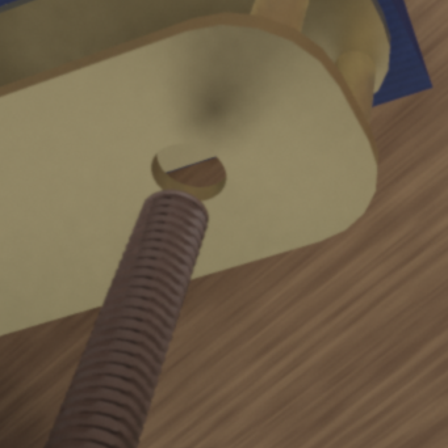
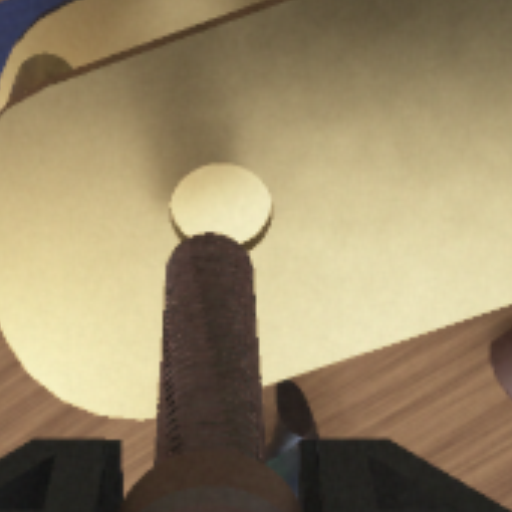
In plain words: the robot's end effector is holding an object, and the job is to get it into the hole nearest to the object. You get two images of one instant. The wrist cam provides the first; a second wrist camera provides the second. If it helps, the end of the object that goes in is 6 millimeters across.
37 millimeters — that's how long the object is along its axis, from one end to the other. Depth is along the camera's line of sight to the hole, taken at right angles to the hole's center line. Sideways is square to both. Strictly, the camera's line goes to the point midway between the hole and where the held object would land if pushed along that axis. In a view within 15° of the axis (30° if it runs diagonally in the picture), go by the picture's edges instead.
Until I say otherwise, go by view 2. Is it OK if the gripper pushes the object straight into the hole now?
No. Move the object 0.8 mm right and 1.3 mm towards the camera. Then slide it straight in.
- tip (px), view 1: (176, 212)
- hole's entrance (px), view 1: (189, 173)
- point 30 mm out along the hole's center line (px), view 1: (95, 430)
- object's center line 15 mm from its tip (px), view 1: (130, 339)
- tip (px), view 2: (209, 271)
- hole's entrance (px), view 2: (221, 212)
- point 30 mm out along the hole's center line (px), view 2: (225, 412)
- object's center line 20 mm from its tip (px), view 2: (210, 412)
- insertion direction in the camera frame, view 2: [0.00, -0.38, 0.93]
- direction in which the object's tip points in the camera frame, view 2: [0.00, -0.38, 0.93]
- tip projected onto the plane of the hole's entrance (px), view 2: (209, 229)
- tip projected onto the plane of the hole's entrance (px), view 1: (194, 162)
